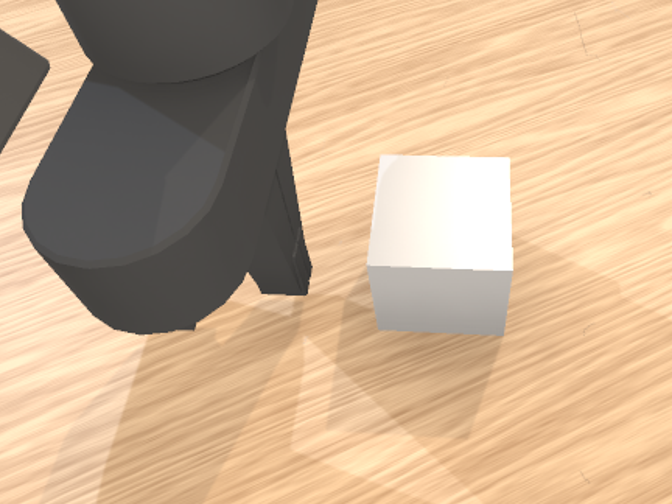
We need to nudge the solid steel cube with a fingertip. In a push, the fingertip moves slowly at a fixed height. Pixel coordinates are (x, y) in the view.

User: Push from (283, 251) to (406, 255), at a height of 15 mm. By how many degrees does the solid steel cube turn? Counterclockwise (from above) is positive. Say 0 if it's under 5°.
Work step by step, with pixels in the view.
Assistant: In the view, it goes mostly right.
The center of mass is at (442, 245). Projected to the push's height, it's at (442, 257).
The push's line passes through the center of mass.
Pushing right, through the center of mass, slides it with almost no turn.
Answer: 0
